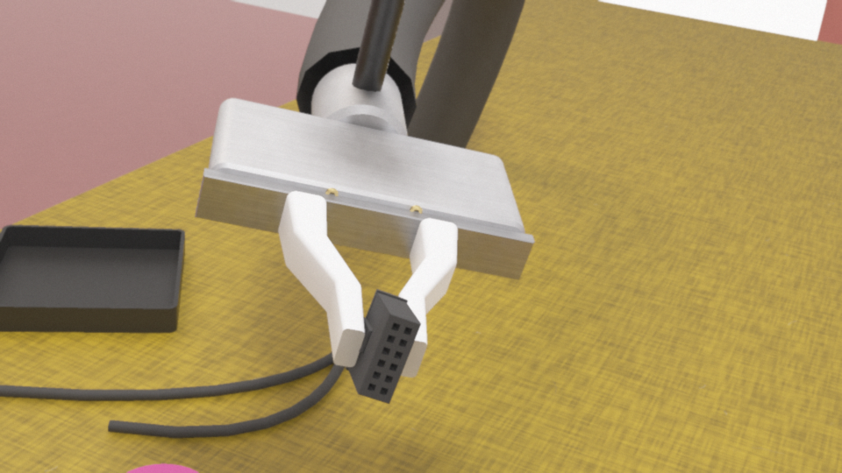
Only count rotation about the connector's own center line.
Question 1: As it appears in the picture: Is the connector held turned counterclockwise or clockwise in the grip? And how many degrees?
Clockwise, 8°
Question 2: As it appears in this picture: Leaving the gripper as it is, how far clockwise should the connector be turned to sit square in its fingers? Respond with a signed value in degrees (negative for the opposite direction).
-8
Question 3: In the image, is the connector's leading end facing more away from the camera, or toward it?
Toward
